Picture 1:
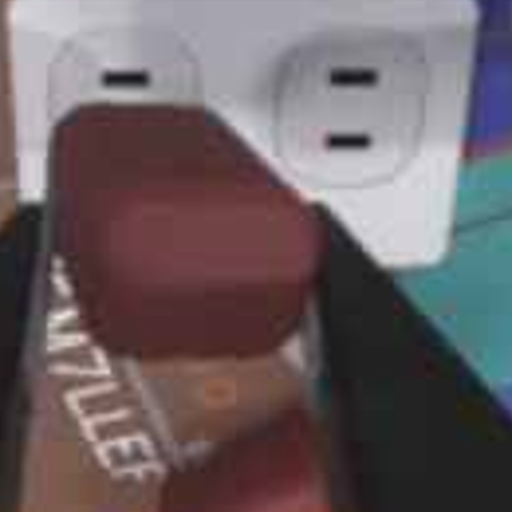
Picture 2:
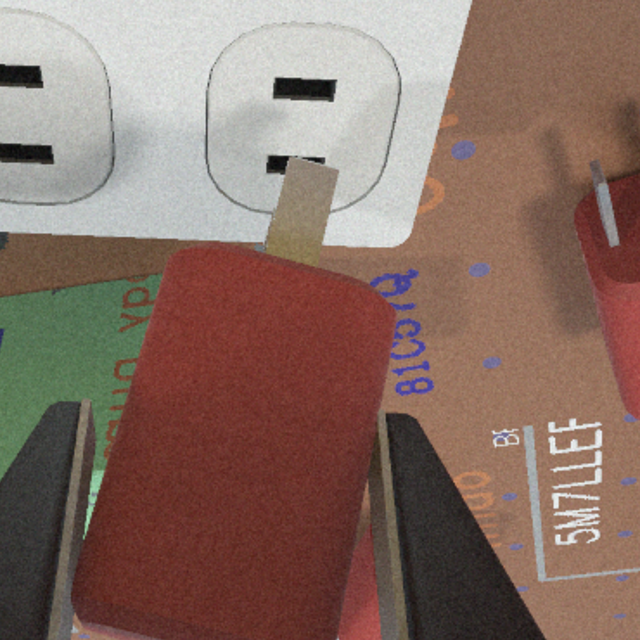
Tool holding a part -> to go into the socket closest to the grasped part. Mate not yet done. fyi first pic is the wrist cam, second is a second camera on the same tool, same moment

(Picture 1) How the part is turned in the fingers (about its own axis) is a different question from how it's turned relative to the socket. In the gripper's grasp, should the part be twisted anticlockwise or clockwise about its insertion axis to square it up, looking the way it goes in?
Anticlockwise

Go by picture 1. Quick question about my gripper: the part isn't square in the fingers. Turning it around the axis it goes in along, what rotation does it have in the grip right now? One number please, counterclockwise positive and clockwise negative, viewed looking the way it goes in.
-4.7°

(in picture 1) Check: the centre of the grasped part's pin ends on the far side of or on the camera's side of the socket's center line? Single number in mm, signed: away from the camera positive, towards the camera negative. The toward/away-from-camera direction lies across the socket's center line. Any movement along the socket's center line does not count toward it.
-0.6

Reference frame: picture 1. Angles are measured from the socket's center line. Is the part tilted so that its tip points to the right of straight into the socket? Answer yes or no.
no

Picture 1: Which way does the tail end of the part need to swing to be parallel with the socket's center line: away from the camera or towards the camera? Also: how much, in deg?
away, 18.1 degrees

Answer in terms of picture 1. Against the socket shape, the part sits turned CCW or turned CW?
CW

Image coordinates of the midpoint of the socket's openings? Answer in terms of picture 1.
(125, 111)

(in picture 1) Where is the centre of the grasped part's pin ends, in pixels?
(120, 146)

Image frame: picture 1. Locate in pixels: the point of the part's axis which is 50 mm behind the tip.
(188, 253)

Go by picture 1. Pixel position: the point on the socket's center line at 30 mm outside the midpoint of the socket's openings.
(118, 216)

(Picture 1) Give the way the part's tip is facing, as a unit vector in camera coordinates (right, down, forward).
[-0.21, -0.15, 0.97]

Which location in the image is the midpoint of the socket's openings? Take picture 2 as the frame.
(299, 129)

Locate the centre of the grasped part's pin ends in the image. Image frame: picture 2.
(304, 190)

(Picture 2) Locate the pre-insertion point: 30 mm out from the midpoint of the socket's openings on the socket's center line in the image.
(307, 291)

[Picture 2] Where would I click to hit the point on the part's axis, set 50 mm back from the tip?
(211, 571)

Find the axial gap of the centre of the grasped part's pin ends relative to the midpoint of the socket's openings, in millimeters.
11.8 mm

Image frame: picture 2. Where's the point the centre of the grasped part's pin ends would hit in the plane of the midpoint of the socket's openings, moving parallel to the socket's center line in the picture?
(301, 132)

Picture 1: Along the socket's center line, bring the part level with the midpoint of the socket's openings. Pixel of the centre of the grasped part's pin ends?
(123, 108)
